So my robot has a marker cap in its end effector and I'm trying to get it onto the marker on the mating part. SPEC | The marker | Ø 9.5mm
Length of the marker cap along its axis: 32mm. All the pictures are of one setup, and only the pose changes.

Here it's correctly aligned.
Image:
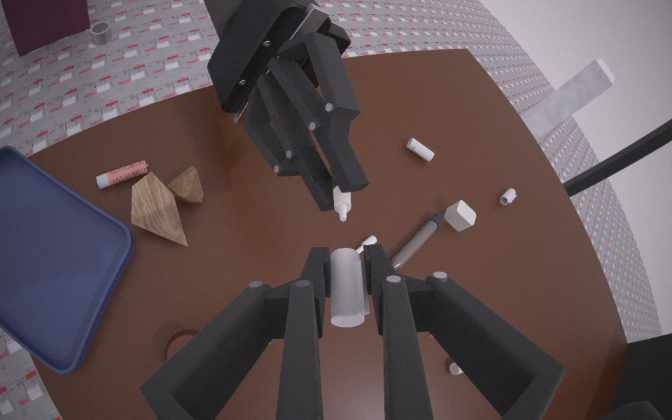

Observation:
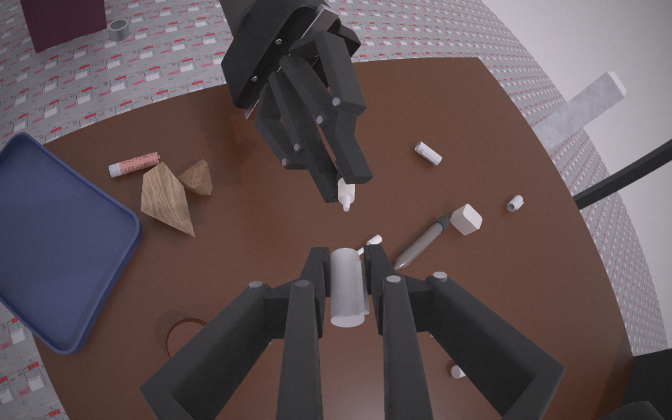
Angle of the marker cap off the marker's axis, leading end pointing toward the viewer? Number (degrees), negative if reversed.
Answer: 2

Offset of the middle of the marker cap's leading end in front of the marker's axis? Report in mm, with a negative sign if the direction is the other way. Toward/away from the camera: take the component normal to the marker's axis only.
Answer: -2

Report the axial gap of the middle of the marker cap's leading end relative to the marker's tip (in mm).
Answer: 29 mm

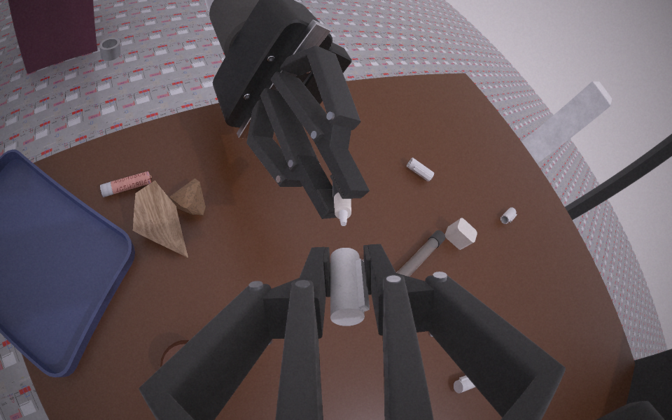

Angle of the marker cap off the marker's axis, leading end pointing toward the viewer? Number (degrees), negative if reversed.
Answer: 0

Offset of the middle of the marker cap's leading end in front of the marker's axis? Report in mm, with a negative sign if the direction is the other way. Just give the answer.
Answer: 0

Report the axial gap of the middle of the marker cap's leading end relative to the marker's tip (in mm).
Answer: 22 mm
